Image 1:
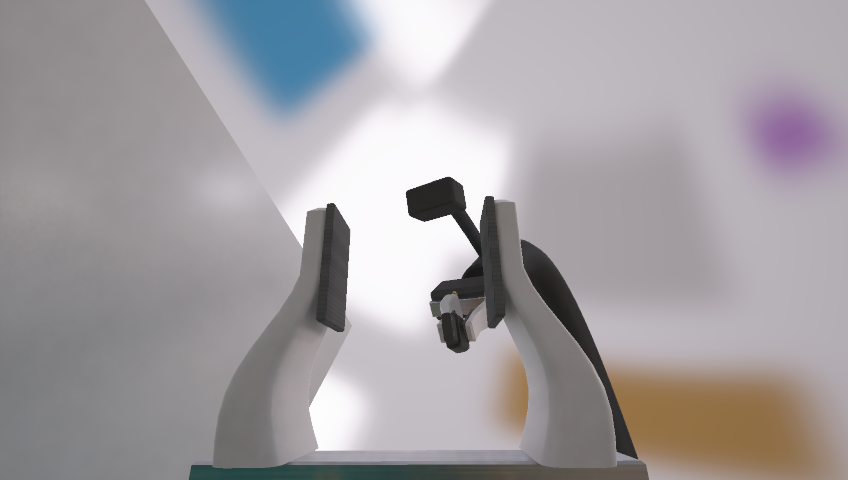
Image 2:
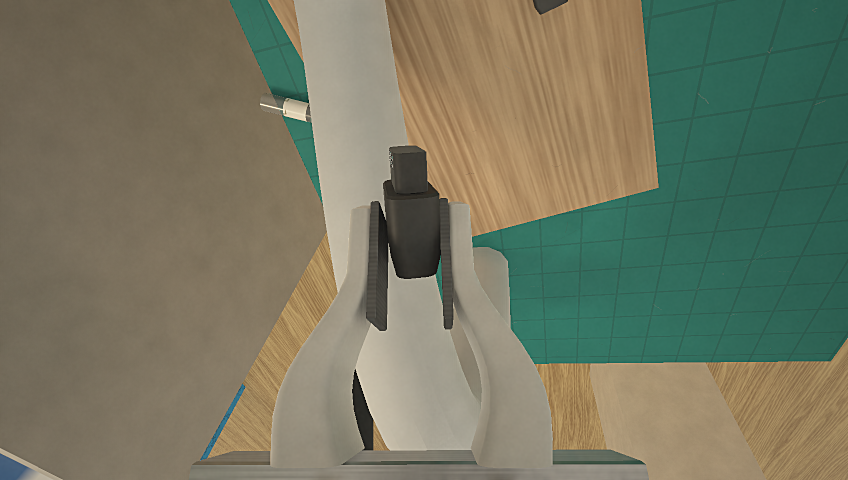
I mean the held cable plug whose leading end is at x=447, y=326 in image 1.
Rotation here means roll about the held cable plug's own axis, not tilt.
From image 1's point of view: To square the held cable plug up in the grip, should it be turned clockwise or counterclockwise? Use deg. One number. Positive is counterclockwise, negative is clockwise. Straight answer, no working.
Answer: -9.8
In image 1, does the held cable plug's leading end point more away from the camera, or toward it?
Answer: toward
